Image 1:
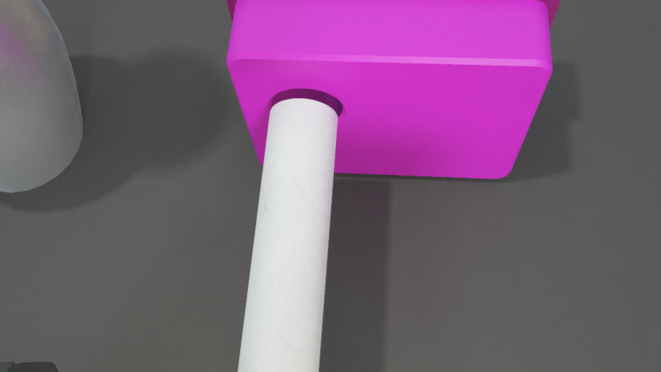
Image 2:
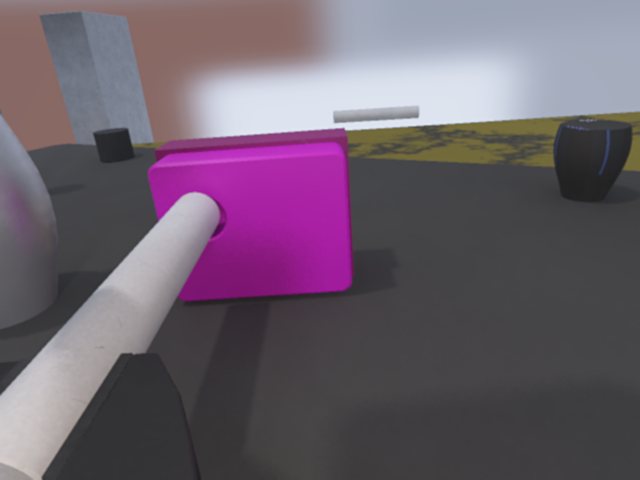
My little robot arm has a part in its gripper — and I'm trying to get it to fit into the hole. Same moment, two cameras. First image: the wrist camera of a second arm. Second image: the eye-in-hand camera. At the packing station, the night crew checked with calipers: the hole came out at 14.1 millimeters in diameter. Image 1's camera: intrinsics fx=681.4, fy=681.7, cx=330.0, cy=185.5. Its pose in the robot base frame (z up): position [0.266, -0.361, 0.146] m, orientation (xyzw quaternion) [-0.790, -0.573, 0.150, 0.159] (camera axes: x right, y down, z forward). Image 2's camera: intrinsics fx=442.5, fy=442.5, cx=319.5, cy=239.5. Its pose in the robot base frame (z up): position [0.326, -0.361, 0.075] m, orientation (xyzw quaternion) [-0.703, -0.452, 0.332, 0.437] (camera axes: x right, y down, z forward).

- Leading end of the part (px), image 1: (303,116)
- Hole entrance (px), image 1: (306,109)
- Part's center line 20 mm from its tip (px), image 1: (294,212)
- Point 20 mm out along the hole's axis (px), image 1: (297,202)
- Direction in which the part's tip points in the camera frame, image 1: [0.07, -0.91, 0.42]
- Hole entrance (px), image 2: (201,218)
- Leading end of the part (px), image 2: (197,214)
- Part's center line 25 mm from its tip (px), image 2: (171,249)
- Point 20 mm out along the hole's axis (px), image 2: (183,245)
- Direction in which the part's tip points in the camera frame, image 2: [-0.01, -0.40, 0.92]
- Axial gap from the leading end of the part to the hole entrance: 3 mm
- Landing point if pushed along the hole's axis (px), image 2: (200,210)
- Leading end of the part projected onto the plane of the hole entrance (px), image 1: (305,102)
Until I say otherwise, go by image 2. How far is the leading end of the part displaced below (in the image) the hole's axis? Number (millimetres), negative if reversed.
-3
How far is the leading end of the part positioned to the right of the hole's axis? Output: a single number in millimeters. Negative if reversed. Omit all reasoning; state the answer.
0
